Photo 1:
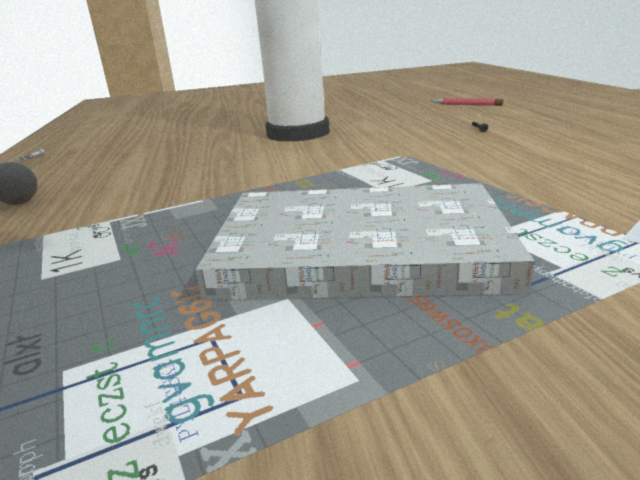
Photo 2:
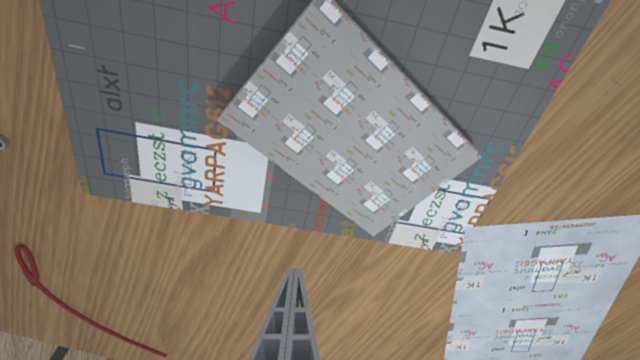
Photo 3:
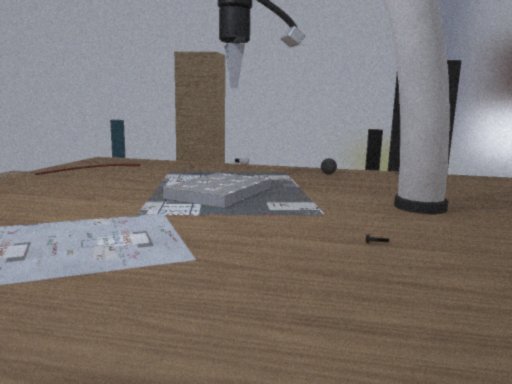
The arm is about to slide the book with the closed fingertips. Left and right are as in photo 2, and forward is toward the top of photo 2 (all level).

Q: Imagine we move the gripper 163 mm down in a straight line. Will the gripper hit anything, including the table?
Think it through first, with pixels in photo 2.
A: Path of the gripper's tip: [295, 279] to [309, 112]
Height above the table: 206 mm to 43 mm
Nothing is in the way.
Answer: No
